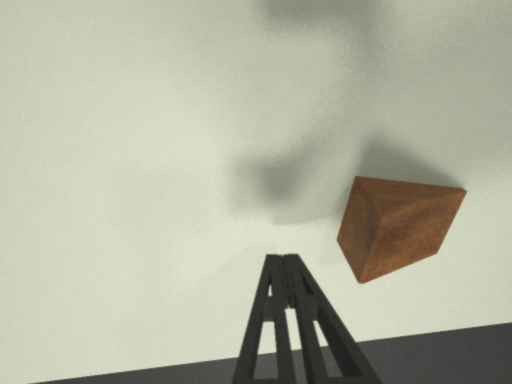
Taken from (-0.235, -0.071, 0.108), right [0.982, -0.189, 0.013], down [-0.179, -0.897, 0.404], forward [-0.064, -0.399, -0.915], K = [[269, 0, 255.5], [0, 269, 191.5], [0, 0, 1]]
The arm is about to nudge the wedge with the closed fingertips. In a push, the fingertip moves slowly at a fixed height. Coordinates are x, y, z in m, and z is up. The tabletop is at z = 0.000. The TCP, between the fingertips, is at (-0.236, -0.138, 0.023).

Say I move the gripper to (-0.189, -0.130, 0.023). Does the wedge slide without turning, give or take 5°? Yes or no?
No

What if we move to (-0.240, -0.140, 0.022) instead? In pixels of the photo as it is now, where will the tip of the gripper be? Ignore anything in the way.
(271, 262)

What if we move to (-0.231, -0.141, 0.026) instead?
(296, 267)

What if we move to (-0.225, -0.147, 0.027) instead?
(314, 278)
